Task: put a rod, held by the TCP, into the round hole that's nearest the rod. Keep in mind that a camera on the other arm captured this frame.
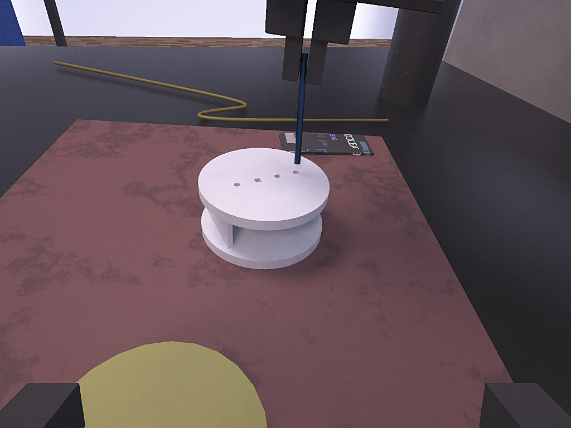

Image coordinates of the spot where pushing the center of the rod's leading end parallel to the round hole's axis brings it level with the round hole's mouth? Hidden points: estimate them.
[296, 172]
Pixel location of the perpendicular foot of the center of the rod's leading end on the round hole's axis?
[297, 163]
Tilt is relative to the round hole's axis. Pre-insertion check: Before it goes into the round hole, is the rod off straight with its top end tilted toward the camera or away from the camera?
Its top end is tilted 13° away from the camera.
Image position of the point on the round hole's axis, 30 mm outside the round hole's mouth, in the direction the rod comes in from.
[300, 131]
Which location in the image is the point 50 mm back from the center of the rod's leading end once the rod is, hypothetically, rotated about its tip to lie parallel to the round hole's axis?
[305, 89]
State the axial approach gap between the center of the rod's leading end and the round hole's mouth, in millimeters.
7 mm
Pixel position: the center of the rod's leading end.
[297, 163]
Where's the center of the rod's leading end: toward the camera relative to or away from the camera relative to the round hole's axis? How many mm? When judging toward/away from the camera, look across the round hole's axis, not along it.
0 mm
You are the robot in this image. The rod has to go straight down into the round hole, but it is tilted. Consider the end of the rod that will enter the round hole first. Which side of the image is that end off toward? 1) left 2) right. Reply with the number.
2
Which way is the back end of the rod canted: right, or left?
It's canted left.
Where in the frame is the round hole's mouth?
[295, 172]
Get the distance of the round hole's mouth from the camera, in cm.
24.9 cm
